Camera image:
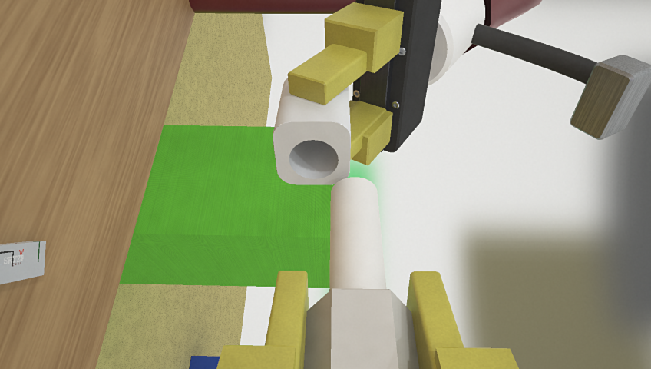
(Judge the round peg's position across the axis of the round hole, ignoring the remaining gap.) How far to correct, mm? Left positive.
19.0 mm
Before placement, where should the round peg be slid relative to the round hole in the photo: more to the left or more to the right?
It should be slid more to the left.
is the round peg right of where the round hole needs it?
yes
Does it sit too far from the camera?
Yes.
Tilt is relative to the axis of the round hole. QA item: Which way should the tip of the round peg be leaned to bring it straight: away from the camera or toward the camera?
The tip should be leaned 5° away from the camera.
